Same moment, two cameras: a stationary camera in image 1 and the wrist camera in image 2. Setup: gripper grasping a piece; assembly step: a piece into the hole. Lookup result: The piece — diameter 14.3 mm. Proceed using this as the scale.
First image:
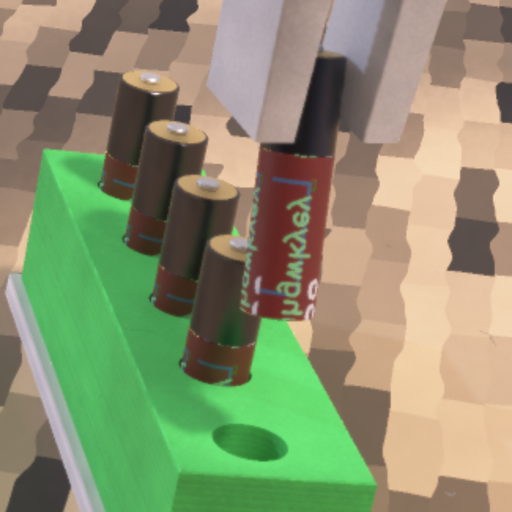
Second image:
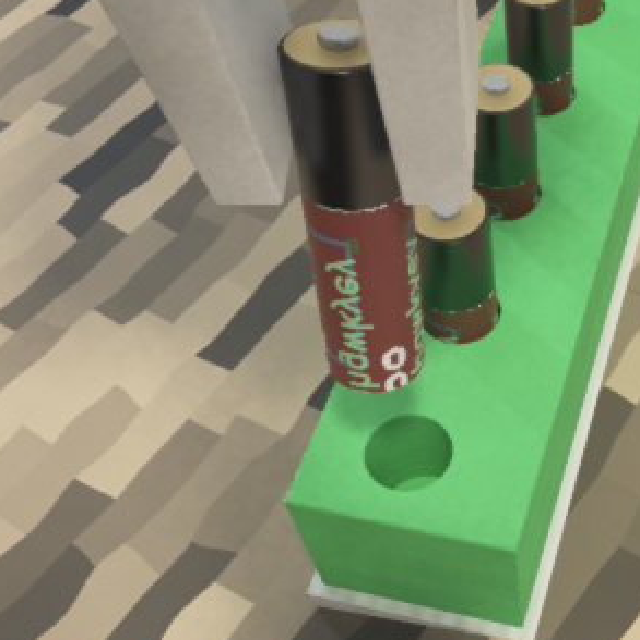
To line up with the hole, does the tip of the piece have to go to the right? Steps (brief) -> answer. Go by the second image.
Tip at (376, 361), hole at (408, 452)
Gap along the axis ≈ 28.6 mm
Pushed straight in, it lands at (401, 457)
Its miss has a component of 7.8 px to the left
Scale that way ≈ 5.91 px/mm
Offset = 7.8 / 5.91 = 1.3 mm
Answer: Yes
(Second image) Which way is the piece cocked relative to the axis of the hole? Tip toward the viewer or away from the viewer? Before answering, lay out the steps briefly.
Tip at (376, 361)
50 mm back along its center line: (339, 42)
If it were straight, that would be at (309, 100)
The difference has a component of 61.3 px away from the viewer
At about 5.82 px/mm, that's 61.3 / 5.82 = 10.5 mm
Its rear end leans asin(10.5 / 50) = 12° that way, so its tip points toward the viewer
Answer: Toward
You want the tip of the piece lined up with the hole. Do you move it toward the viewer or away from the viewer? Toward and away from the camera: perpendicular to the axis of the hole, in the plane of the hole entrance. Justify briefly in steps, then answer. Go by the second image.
The second image: tip at (376, 361), hole at (408, 452)
The first image: tip at (276, 313), hole at (250, 442)
Let g be the gap along the axis, d the offset away from the second image's camera, and s the offset to the right in the second image
s ≈ -1.3 mm
In the second image it looks 14.2 mm out along the axis: 0.52 g + 0.86 d + 0.01 s = 14.2
In the first image it looks 25.0 mm out along the axis: 0.9 g + 0.29 d + 0.33 s = 25.0
Solving: g = 28.5 mm, d = -0.7 mm
Answer: Away
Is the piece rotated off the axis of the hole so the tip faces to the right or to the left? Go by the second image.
Left
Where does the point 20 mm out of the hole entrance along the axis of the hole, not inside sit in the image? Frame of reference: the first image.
(270, 351)
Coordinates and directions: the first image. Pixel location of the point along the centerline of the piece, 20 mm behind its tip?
(289, 210)
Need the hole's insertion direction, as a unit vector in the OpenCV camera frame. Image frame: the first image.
[-0.20, 0.88, 0.44]
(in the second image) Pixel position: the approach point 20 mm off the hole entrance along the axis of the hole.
(392, 388)
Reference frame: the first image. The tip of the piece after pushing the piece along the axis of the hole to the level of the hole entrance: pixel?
(247, 445)
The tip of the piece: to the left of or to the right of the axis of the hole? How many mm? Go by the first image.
0.4 mm left
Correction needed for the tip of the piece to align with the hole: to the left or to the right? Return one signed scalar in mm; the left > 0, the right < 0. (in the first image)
-0.4
